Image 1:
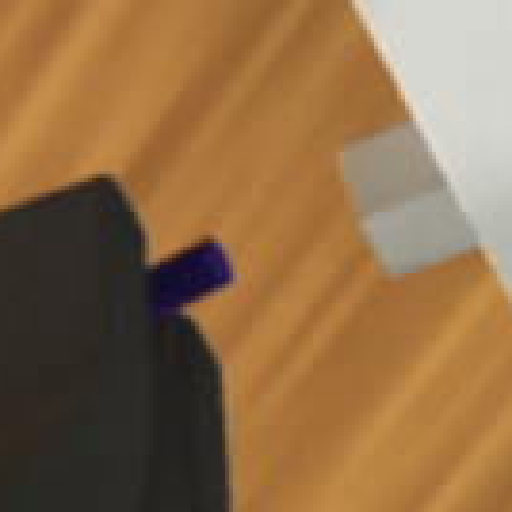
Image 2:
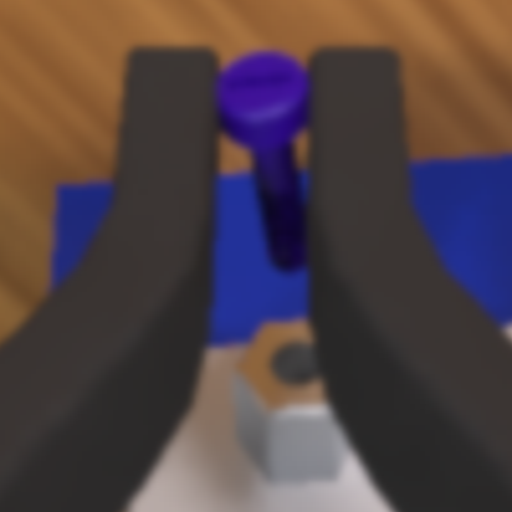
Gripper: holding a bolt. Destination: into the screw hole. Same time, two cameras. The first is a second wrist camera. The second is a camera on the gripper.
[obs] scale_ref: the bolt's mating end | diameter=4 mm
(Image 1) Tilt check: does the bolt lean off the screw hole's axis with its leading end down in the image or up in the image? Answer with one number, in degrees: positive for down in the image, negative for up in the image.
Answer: -5

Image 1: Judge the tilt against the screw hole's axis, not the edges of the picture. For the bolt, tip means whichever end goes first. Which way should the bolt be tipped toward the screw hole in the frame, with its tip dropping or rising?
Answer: dropping

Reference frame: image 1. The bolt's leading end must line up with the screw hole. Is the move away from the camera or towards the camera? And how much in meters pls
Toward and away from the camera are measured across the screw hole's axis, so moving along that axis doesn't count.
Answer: 0.0007 m towards
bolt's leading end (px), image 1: [220, 260]
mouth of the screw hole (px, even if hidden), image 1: [364, 209]
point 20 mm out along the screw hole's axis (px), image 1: [116, 305]
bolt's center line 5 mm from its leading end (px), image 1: [162, 289]
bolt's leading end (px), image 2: [291, 256]
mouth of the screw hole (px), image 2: [297, 363]
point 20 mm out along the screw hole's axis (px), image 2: [290, 185]
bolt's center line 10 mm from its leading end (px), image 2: [275, 165]
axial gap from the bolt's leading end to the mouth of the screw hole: 0.0115 m
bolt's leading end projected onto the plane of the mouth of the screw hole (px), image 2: [295, 356]
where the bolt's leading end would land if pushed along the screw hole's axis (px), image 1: [363, 204]

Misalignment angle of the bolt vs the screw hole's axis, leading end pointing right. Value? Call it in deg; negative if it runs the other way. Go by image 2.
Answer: 6
